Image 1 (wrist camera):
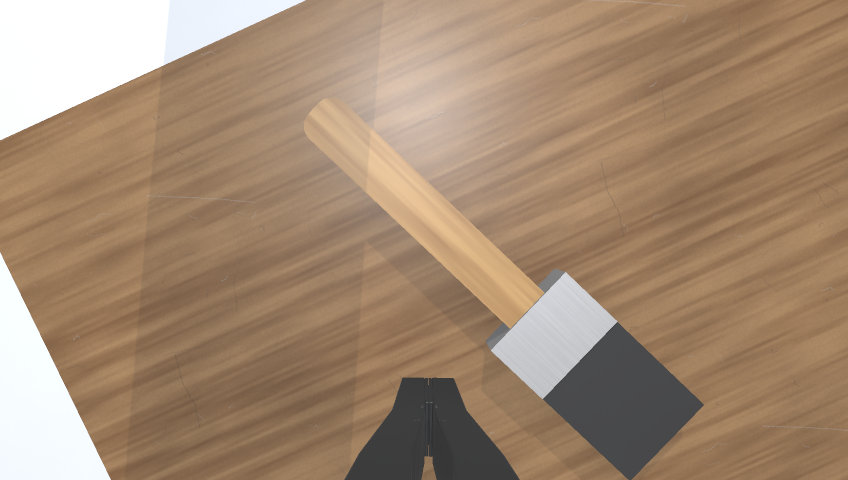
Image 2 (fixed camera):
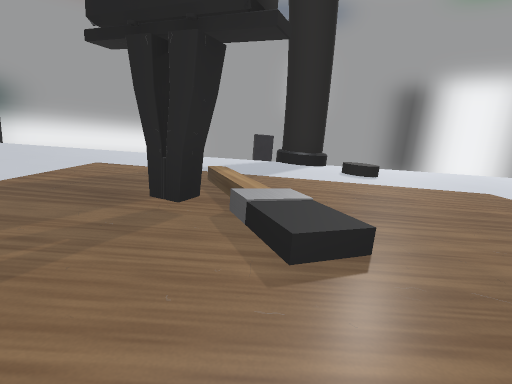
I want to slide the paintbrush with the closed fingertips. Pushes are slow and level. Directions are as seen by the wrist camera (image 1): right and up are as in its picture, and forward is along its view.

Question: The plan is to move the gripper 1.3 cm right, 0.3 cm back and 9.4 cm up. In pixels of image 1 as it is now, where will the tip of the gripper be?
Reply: (463, 146)

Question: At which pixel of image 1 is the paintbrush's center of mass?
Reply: (519, 303)

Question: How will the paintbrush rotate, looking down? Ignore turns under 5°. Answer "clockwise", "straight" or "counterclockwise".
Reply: clockwise
